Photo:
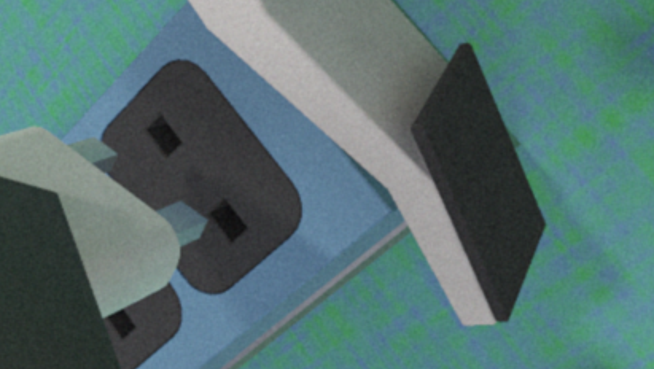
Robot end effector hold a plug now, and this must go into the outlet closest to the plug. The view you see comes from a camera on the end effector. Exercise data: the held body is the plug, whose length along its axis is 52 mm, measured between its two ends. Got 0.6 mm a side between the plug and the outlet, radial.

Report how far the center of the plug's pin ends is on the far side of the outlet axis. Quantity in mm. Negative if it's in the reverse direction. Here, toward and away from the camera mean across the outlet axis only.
-5
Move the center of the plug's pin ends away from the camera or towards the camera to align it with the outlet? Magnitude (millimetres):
5 mm away
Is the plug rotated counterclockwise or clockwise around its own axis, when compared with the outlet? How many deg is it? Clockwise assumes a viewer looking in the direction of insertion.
19 degrees counterclockwise
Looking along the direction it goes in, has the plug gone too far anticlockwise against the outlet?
Yes
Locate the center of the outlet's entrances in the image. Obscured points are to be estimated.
[194, 177]
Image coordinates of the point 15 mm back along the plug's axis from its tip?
[98, 203]
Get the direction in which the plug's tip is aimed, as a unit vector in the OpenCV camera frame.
[0.61, -0.15, 0.78]
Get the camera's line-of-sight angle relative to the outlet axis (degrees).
34
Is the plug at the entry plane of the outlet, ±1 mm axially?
no
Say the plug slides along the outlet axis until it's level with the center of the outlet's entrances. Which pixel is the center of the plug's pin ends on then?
[209, 162]
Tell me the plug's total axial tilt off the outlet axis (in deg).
1
